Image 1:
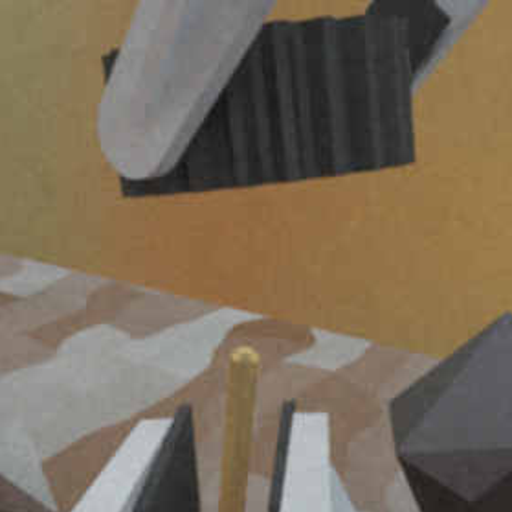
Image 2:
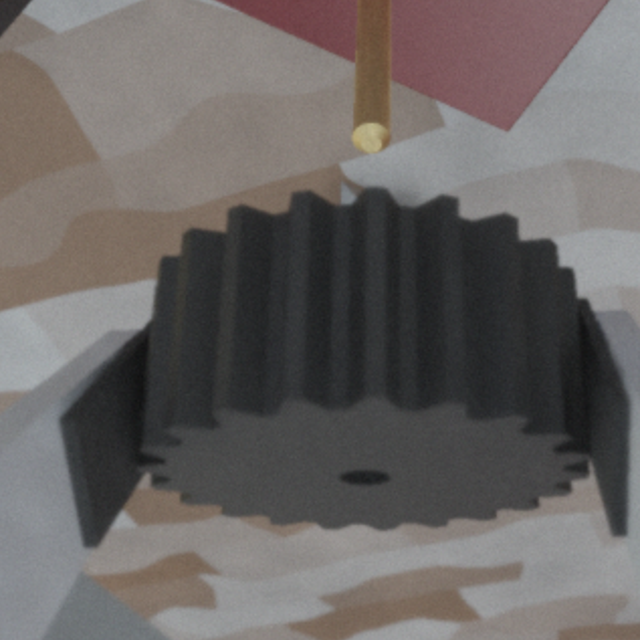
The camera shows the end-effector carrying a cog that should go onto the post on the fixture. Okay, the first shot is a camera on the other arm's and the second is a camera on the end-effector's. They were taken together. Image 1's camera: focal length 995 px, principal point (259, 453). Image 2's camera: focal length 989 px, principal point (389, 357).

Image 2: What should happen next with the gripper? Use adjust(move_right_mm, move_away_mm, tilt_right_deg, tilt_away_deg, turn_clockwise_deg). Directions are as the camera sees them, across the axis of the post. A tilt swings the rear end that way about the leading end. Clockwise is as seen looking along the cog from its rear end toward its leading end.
adjust(0.2, 1.6, -1, -16, 0)

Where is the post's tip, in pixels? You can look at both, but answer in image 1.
(245, 350)

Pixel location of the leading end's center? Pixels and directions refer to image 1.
(268, 179)

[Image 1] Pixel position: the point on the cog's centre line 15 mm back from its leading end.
(257, 78)

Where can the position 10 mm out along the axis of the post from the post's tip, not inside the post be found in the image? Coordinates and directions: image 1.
(250, 294)

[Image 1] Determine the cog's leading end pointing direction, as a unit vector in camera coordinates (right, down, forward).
[0.11, 0.95, 0.29]

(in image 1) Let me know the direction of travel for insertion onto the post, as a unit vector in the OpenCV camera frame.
[-0.09, 0.88, 0.47]

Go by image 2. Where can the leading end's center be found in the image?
(366, 301)

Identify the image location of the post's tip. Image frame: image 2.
(371, 144)

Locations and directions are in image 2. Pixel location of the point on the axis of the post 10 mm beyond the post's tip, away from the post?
(370, 195)

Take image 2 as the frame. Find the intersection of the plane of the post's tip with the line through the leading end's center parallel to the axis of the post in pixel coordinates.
(370, 134)

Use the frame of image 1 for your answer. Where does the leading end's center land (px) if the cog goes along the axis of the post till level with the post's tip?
(252, 353)
